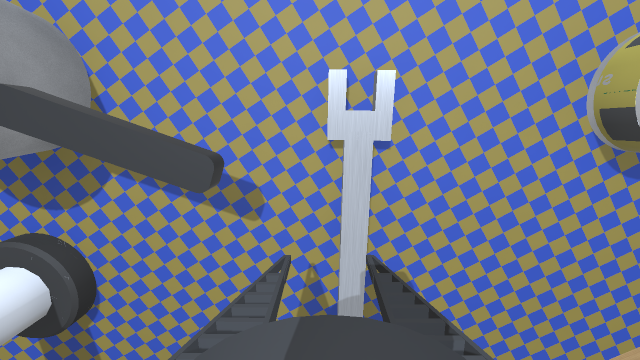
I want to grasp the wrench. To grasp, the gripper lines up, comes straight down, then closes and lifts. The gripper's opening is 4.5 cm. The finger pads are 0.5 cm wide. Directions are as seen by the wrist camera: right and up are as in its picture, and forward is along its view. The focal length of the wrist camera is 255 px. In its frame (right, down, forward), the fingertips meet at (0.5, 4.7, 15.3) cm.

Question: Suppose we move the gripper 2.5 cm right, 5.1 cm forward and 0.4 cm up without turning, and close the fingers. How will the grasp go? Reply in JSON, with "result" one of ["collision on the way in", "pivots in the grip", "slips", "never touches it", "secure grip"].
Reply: {"result": "secure grip"}
